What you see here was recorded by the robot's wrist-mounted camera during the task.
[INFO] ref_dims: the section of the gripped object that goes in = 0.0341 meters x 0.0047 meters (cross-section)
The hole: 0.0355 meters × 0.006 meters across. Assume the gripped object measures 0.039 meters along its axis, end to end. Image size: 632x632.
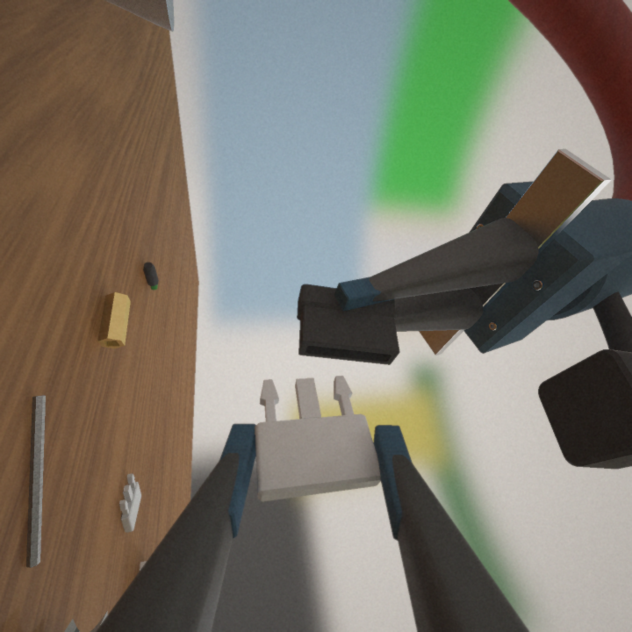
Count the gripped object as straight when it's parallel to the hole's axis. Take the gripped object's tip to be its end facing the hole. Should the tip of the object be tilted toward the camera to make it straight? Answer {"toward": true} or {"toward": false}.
{"toward": true}
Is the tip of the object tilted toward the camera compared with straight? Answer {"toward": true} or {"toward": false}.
{"toward": false}
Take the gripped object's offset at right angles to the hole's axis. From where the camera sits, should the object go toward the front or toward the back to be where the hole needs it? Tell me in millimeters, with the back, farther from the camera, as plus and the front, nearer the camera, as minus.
+3.1 mm
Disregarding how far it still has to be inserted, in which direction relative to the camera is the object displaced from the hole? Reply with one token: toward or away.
toward
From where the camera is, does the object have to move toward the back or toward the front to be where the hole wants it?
back
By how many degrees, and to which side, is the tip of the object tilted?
10° to the left
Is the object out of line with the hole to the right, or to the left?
left
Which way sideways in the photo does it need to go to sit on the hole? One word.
right
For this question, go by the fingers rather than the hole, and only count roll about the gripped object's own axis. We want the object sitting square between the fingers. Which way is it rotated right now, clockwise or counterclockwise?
Right now it's rotated clockwise, by 8°.
